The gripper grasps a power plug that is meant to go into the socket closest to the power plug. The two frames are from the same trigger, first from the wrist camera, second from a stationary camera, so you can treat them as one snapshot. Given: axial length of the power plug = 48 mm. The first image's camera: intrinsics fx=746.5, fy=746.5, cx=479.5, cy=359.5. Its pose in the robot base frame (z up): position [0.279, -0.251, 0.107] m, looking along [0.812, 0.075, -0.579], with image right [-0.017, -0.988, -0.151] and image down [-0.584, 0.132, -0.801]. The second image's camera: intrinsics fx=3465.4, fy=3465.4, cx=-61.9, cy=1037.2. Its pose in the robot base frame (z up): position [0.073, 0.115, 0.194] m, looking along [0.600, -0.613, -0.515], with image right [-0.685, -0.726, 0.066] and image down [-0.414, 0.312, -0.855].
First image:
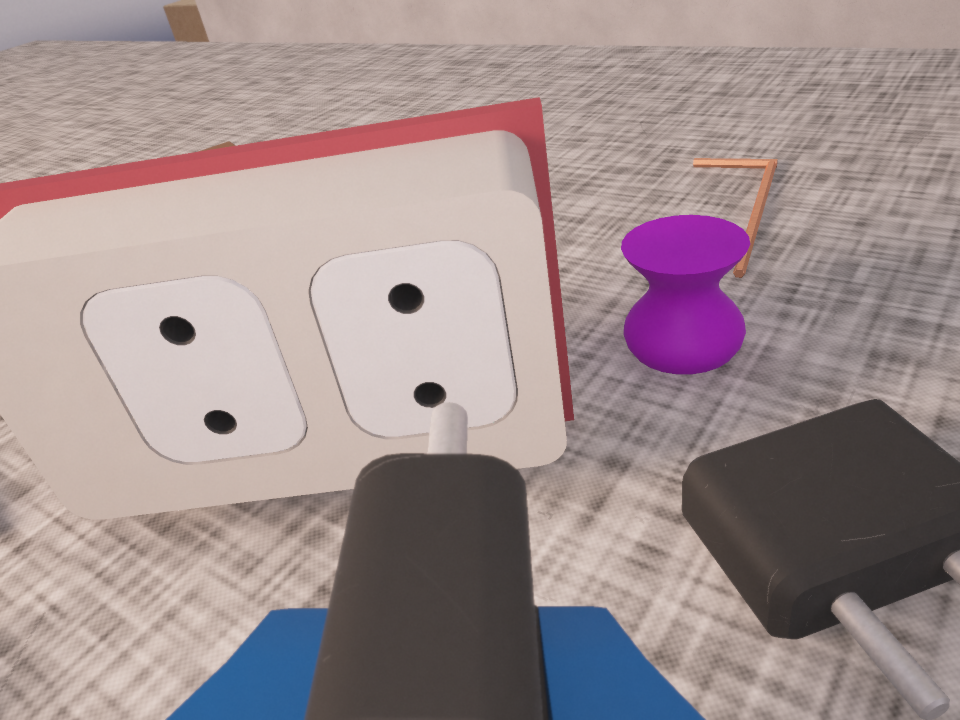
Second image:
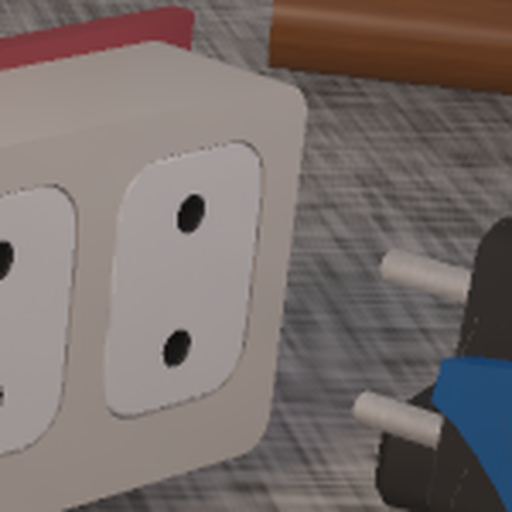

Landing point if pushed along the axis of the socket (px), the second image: (212, 273)
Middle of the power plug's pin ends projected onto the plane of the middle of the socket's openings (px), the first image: (453, 343)
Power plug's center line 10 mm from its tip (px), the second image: (433, 354)
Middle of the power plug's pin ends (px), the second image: (375, 335)
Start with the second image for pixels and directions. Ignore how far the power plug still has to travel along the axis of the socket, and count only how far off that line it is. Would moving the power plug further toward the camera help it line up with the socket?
Yes
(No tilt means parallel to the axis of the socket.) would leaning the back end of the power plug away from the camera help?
yes
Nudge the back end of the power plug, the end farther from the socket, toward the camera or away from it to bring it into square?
Away from it
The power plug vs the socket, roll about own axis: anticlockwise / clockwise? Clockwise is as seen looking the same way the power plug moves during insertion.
Clockwise
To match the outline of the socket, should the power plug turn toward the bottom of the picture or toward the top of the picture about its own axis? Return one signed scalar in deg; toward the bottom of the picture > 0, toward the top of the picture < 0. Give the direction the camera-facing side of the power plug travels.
9
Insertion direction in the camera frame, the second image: [-0.68, -0.41, 0.60]
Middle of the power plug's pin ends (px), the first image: (450, 474)
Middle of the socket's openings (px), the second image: (183, 281)
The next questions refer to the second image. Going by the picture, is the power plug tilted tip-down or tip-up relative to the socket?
tip-down
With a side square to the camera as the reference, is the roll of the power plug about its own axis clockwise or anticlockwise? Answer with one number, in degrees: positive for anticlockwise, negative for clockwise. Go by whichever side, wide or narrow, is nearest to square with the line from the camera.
12
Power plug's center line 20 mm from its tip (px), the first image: (443, 601)
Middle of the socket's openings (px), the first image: (418, 349)
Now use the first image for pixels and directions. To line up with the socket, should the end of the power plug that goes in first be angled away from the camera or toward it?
toward
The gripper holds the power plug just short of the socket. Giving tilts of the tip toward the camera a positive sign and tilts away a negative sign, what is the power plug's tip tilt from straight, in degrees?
-3°
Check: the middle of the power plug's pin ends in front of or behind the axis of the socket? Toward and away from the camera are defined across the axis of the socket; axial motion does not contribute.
In front
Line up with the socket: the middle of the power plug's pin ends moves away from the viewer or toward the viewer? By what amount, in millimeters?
1.5 mm away
